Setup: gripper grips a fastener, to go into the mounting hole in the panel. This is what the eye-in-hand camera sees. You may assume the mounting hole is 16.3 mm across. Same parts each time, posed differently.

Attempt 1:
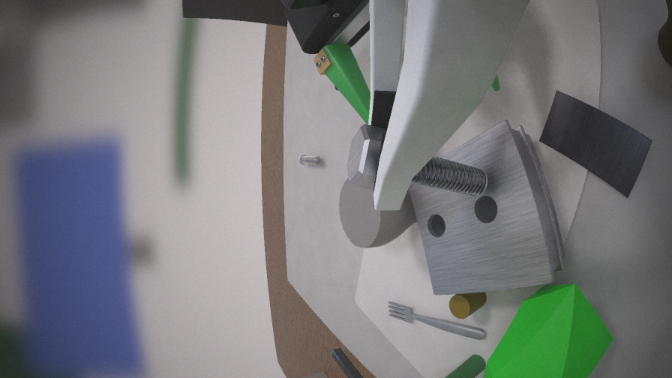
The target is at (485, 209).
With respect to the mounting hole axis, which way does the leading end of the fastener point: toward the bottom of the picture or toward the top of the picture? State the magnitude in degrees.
15° down
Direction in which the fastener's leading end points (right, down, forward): [0.96, 0.17, 0.21]
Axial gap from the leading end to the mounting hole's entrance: 6.8 mm

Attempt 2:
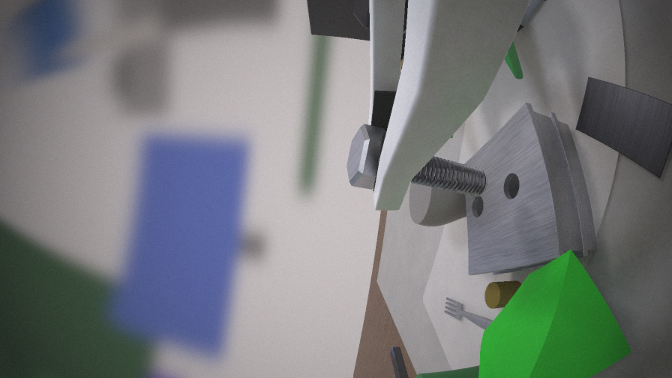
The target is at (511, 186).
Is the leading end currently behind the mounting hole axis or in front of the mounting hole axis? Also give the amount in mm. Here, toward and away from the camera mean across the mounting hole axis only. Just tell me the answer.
4.2 mm in front
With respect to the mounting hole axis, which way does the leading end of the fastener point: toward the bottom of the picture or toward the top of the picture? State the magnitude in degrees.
4° down
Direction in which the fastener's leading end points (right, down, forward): [0.96, 0.17, 0.21]
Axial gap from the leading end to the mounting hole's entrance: 28.4 mm

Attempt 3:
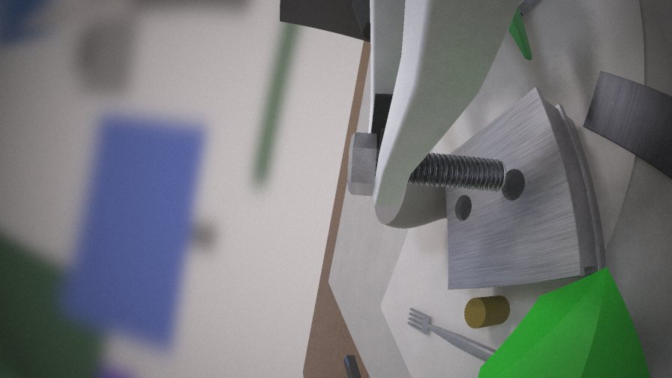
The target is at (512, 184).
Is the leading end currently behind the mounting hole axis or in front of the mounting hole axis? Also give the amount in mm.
2.3 mm behind
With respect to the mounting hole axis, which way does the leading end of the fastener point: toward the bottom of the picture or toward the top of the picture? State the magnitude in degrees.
9° up
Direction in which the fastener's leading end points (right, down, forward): [0.99, 0.07, -0.11]
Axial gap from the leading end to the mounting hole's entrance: 9.5 mm

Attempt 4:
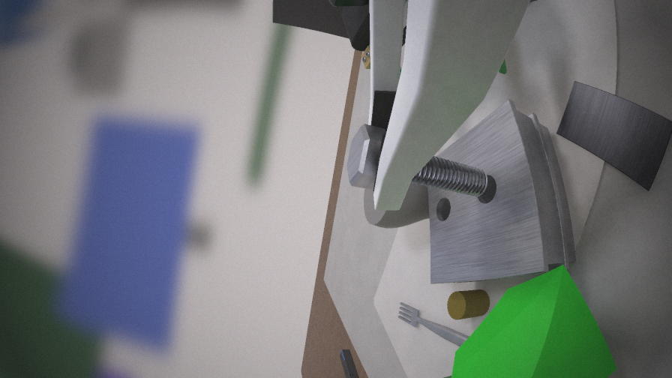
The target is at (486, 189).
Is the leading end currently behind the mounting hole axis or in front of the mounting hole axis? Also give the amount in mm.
3.1 mm behind
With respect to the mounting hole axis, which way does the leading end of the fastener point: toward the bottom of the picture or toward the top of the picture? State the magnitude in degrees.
1° down
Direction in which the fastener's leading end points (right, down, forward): [0.96, 0.17, 0.21]
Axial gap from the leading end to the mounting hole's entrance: 3.8 mm

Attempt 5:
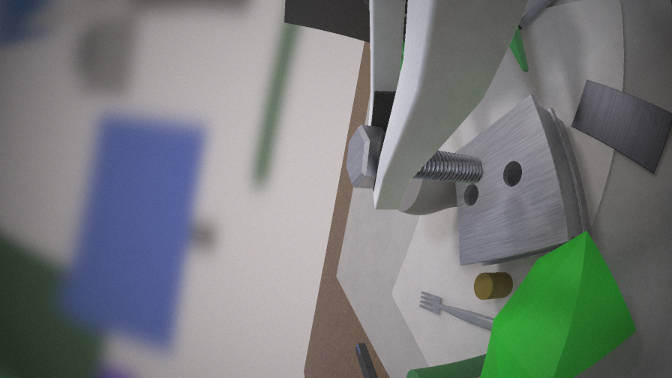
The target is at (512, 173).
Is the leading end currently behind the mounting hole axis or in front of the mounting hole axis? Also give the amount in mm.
3.5 mm behind
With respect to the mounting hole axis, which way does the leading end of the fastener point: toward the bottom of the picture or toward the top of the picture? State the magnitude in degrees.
5° up
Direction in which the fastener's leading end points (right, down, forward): [0.96, 0.06, 0.26]
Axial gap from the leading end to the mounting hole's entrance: 29.0 mm
